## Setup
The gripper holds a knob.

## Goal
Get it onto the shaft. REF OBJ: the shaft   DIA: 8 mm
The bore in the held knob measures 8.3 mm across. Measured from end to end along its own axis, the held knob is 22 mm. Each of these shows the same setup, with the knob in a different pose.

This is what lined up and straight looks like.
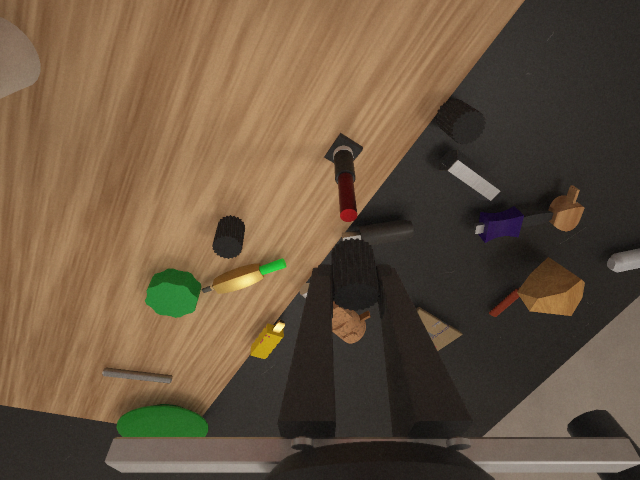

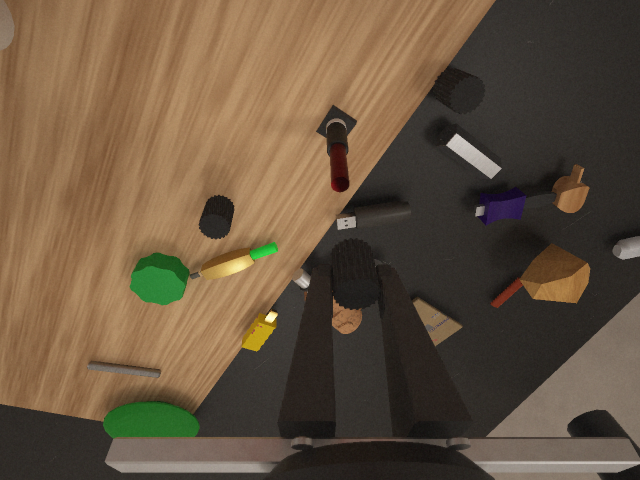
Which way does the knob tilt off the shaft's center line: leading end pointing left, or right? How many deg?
2° left
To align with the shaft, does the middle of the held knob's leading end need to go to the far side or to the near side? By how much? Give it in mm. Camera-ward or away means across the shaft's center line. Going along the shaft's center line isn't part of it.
17.4 mm to the near side
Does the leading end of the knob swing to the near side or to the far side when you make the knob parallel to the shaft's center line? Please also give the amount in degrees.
4° to the near side

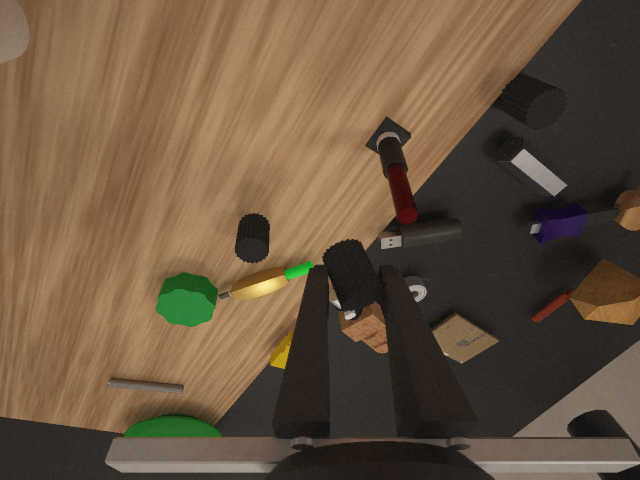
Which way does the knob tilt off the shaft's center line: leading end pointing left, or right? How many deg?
16° left
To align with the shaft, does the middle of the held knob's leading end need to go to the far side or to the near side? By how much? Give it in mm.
10.6 mm to the near side
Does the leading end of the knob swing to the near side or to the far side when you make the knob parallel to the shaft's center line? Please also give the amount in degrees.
13° to the far side

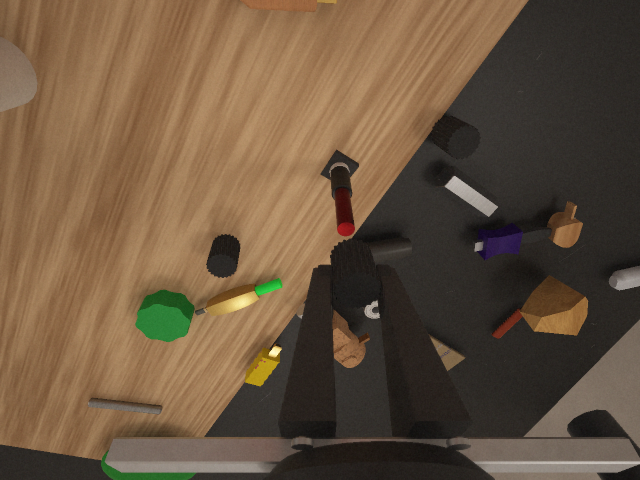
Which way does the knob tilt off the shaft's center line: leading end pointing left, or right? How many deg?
2° left
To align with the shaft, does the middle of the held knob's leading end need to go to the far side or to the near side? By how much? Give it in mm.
1.1 mm to the near side
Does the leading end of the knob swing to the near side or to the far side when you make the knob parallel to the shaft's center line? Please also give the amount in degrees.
8° to the near side

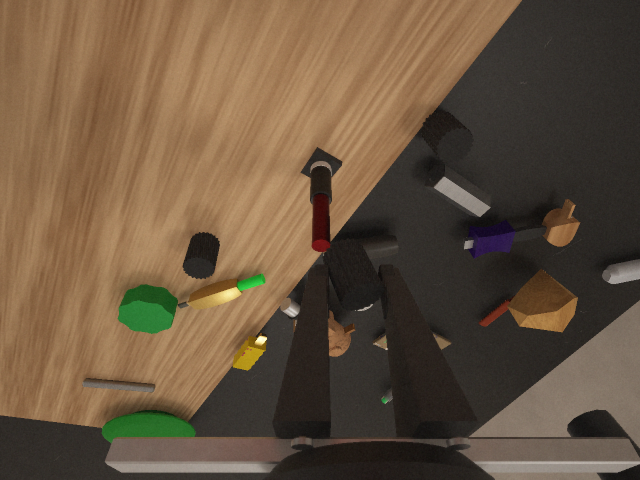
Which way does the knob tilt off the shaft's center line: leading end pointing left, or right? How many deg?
17° left
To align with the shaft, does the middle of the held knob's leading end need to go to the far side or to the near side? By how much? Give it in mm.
1.4 mm to the far side

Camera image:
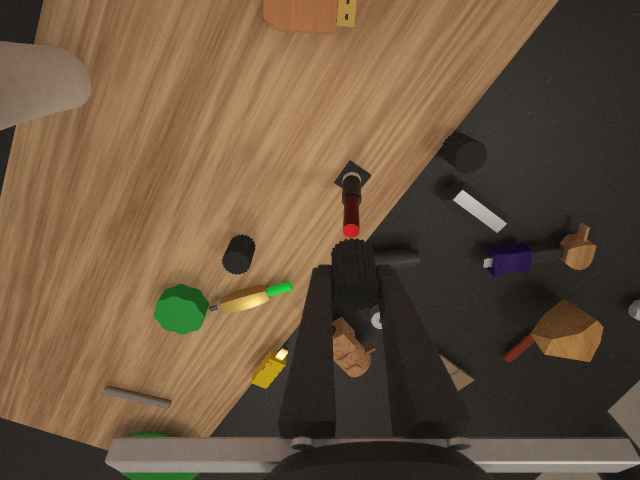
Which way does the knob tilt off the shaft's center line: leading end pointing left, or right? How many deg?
4° left
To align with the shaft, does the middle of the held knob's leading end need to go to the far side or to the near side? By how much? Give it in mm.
5.6 mm to the far side
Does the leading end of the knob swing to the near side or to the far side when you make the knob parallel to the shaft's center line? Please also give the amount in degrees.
9° to the far side

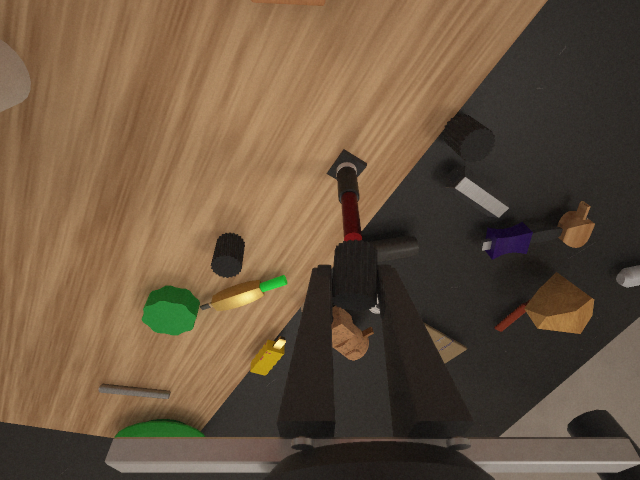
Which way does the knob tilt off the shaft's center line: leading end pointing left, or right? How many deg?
7° right
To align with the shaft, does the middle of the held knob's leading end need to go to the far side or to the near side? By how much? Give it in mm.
4.7 mm to the far side
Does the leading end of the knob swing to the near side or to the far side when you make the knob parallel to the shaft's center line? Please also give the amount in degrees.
12° to the far side

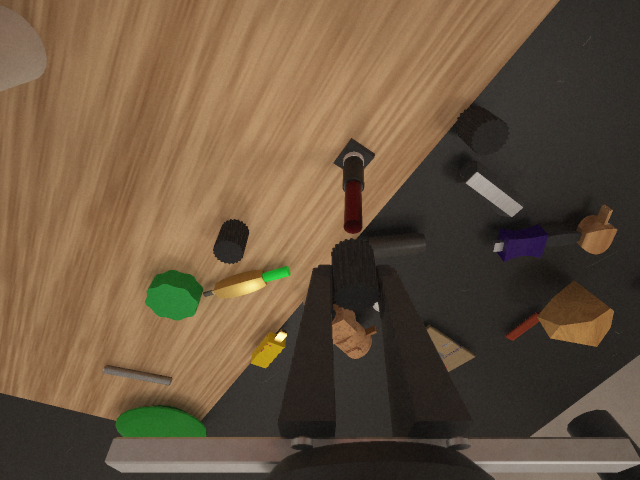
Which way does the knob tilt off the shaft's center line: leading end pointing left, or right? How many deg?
4° left
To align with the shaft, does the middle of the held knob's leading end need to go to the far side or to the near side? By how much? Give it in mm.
3.9 mm to the near side
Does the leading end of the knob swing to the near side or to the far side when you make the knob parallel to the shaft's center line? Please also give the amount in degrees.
1° to the far side
